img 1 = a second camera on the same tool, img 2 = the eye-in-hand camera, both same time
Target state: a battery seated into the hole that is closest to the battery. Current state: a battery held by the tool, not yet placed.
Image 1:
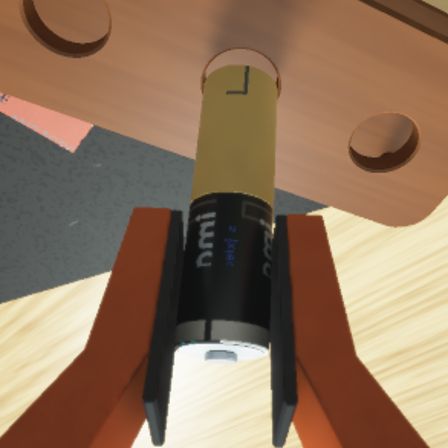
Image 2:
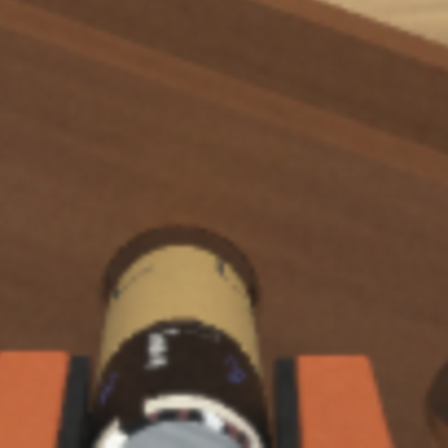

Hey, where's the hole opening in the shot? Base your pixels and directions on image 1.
[241, 86]

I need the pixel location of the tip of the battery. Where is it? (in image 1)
[240, 88]

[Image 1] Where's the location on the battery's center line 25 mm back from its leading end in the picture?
[232, 203]

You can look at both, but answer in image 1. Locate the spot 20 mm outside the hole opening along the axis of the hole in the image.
[239, 141]

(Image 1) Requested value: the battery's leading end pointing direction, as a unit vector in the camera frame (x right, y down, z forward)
[0.04, -0.89, 0.45]

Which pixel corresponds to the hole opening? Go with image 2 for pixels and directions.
[179, 300]

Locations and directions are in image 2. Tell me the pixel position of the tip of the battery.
[179, 325]

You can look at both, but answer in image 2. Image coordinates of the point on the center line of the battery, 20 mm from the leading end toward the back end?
[179, 390]

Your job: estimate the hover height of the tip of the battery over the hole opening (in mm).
2.6 mm

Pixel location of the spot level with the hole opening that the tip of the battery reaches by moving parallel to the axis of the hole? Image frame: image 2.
[180, 307]

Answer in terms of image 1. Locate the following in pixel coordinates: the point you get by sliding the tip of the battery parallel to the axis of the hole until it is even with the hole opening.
[241, 82]

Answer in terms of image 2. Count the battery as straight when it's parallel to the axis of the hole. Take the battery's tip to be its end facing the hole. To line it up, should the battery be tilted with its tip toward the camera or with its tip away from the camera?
Tilt it 22.6° with its tip toward the camera.

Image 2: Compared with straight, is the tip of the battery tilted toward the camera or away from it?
The tip is tilted 22.6° away from the camera.

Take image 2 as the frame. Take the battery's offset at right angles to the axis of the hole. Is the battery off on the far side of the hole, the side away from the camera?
Yes

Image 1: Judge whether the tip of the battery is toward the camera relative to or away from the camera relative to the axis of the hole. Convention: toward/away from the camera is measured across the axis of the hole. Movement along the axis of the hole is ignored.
toward

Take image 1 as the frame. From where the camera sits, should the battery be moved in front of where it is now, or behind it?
behind

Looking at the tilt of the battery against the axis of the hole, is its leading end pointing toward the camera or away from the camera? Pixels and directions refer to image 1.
toward
